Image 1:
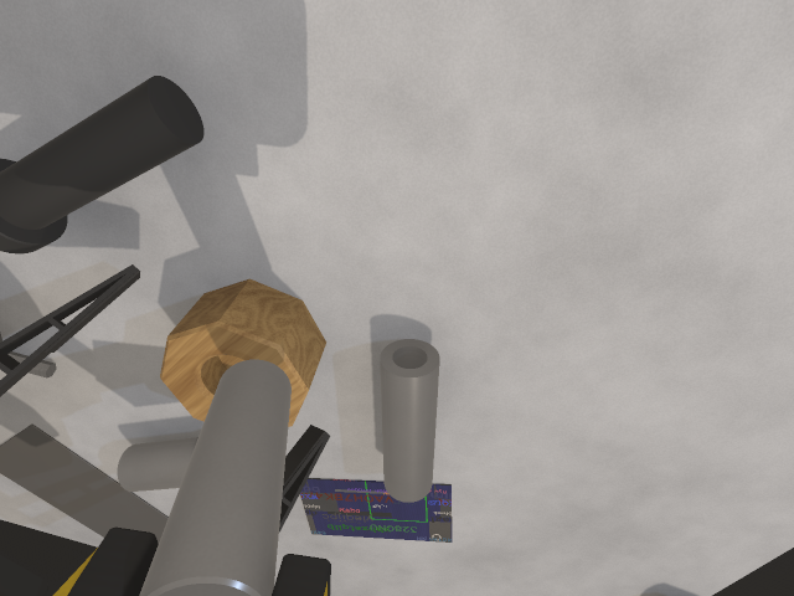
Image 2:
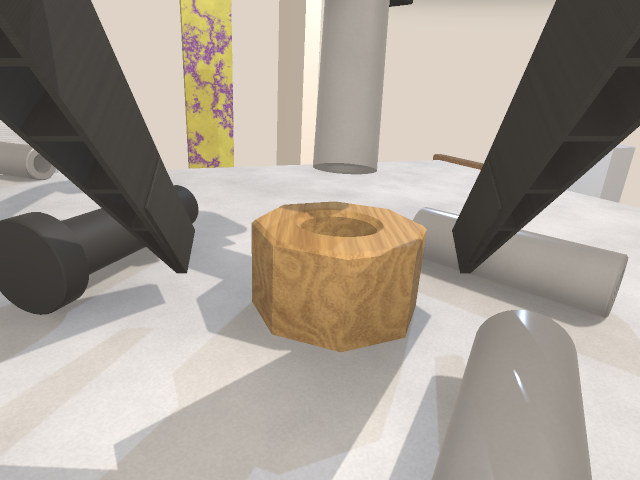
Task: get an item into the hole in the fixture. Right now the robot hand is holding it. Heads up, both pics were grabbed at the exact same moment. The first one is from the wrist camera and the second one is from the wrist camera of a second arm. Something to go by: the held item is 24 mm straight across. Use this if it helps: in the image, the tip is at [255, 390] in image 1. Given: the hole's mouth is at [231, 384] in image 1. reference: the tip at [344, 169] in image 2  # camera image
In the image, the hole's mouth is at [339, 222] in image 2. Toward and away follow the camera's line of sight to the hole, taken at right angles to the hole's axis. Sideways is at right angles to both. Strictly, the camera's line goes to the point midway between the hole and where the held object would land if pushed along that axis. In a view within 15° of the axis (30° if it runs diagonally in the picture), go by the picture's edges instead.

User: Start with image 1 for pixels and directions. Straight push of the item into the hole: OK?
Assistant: No. Tilt the item's tail end 7° left and 18° to the far side, pivoting on its tip. Shift the item 8 mm left and 19 mm to the far side. Then push it straight in.
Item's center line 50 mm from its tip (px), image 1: [229, 503]
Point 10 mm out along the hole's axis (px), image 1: [220, 403]
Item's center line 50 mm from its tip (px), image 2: [354, 35]
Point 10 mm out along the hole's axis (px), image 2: [341, 193]
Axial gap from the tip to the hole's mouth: 14 mm
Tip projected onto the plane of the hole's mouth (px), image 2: [342, 206]
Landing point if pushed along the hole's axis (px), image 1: [269, 363]

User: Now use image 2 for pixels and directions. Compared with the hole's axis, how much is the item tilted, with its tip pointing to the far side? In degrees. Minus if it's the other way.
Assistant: -19

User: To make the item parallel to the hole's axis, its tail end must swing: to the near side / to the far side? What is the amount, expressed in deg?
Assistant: Near side, 19°
